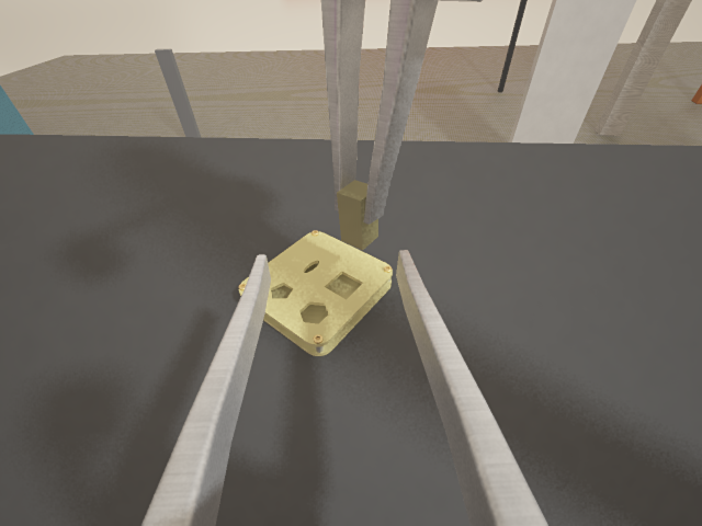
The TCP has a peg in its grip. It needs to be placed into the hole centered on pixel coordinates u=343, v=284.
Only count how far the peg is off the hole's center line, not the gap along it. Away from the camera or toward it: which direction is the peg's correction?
Toward the camera.
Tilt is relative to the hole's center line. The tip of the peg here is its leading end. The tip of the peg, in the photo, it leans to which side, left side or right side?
right
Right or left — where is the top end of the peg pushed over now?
It is pushed over to the left.
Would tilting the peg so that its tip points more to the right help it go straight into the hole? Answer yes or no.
no
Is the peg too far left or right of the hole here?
right
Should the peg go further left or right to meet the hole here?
left
